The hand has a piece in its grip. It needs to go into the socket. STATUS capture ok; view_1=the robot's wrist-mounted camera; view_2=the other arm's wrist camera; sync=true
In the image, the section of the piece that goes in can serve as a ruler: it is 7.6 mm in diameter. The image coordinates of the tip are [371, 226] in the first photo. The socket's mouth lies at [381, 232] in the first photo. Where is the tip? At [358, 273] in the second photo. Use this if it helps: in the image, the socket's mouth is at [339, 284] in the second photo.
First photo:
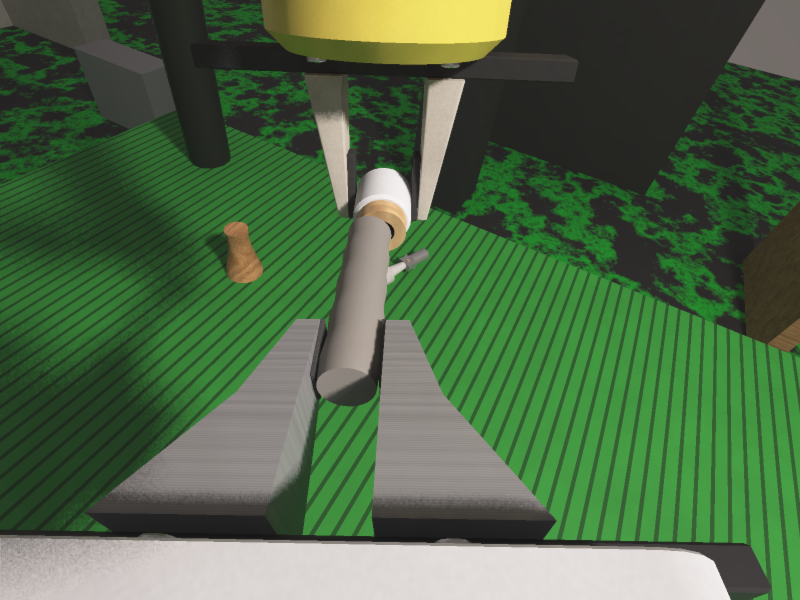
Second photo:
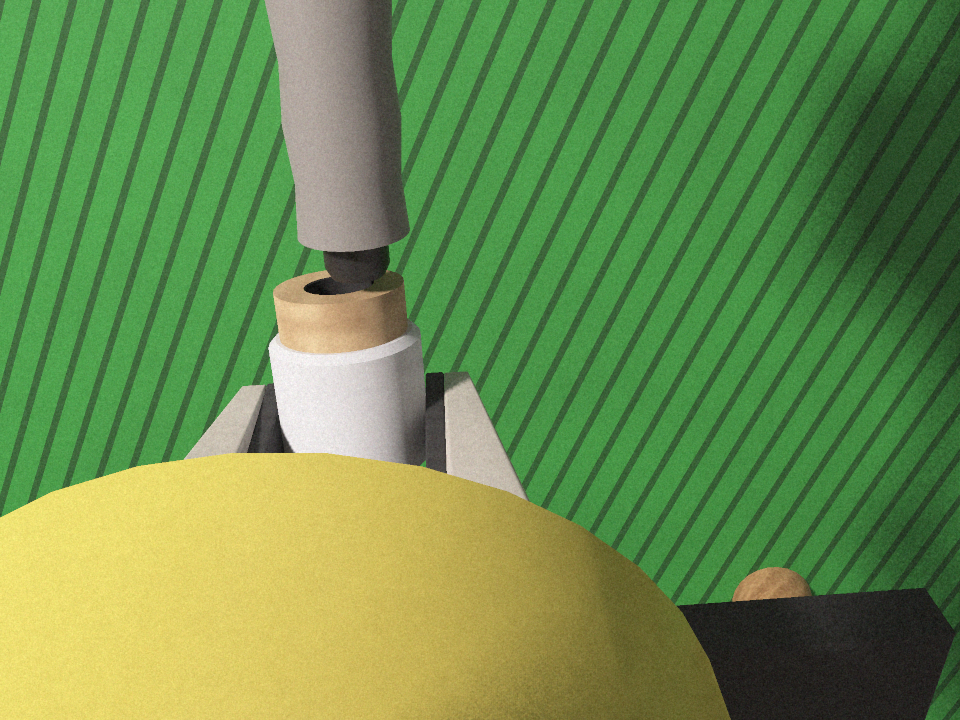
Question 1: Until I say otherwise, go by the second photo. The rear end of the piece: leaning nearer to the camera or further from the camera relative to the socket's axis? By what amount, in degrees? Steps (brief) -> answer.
If it were straight, the piece would be seen about 75° from end-on
It's seen about 69° from end-on
Its rear end leans 75 - 69 = 6° nearer to the camera, so its tip points further from the camera
=> 6° nearer
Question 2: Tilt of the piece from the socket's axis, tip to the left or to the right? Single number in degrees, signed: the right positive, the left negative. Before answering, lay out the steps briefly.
Tip at [358, 273]
20 mm back along its center line: [339, 97]
If it were straight, that would be at [339, 95]
The difference has a component of 0.0 px to the right
At about 9.37 px/mm, that's 0.0 / 9.37 = 0.0 mm
Its rear end leans asin(0.0 / 20) = 0° that way
=> 0
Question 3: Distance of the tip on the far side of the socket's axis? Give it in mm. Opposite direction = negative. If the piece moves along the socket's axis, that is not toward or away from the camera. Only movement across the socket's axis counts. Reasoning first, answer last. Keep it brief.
The second photo: tip at [358, 273], socket at [339, 284]
The first photo: tip at [371, 226], socket at [381, 232]
Let g be the gap along the axis, d the offset away from the second photo's camera, and s the offset to the right in the second photo
s ≈ 2.5 mm
In the second photo it looks 1.1 mm out along the axis: 0.97 g + 0.26 d = 1.1
In the first photo it looks -1.5 mm out along the axis: 0.6 g + 0.78 d + 0.15 s = -1.5
Solving: g = 2.2 mm, d = -4.1 mm
=> -4.1
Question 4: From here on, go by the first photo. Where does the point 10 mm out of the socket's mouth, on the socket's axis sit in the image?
[379, 252]
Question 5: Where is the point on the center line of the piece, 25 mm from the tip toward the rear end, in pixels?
[363, 275]
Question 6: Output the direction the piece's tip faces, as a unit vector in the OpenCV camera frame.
[0.03, -0.64, 0.77]
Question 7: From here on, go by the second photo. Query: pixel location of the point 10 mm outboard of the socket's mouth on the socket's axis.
[329, 203]
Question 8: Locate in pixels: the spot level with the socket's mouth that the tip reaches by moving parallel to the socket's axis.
[360, 291]
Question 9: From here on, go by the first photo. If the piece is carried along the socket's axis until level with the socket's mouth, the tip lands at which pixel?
[371, 222]
